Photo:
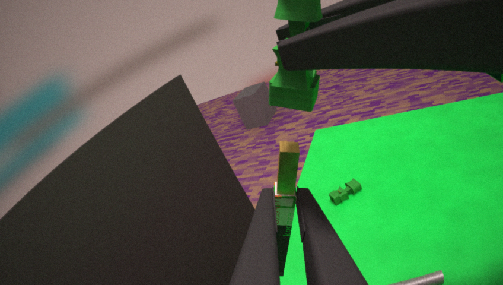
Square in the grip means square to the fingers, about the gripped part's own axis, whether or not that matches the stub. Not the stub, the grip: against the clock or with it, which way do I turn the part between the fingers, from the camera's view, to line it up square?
against
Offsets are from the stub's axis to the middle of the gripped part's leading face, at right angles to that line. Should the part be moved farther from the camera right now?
Yes
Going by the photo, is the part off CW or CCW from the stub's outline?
It's off 16° CW.
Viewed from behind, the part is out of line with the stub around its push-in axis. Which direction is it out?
Clockwise
